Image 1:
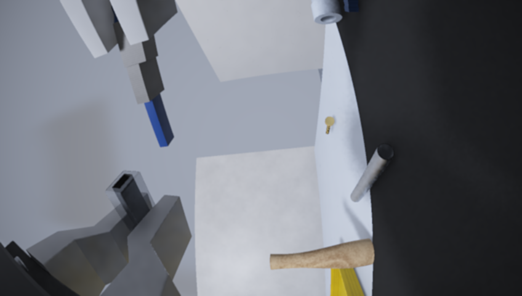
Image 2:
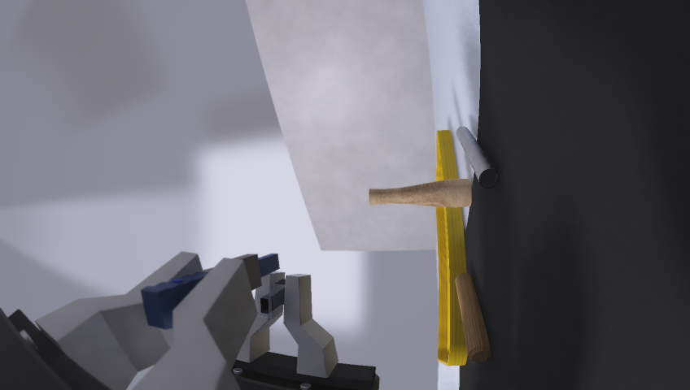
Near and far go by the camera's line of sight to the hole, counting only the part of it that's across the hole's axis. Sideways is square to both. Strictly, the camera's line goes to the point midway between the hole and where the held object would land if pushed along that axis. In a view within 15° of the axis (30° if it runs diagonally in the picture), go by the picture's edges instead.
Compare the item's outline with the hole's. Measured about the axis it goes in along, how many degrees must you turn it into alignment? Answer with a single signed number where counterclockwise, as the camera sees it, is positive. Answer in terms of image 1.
-7 degrees
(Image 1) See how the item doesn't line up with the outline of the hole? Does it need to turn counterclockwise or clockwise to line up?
clockwise
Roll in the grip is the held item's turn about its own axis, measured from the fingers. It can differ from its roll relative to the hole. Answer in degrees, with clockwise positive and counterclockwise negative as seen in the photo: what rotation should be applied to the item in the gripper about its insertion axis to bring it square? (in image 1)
+7°
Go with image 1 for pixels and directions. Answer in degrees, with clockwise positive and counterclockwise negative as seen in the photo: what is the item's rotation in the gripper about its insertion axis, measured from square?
-7°
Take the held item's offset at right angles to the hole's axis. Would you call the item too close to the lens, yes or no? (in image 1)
No
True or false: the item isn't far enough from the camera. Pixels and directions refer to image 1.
False
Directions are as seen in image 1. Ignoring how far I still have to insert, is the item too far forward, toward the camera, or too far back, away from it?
It's too far back.
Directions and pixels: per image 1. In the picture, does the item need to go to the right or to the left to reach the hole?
It needs to go to the left.
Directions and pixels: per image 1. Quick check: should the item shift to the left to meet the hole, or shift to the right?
It should shift to the left.
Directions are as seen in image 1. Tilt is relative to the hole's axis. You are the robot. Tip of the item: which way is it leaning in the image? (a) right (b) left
a
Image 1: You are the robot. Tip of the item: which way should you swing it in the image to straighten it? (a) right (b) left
b
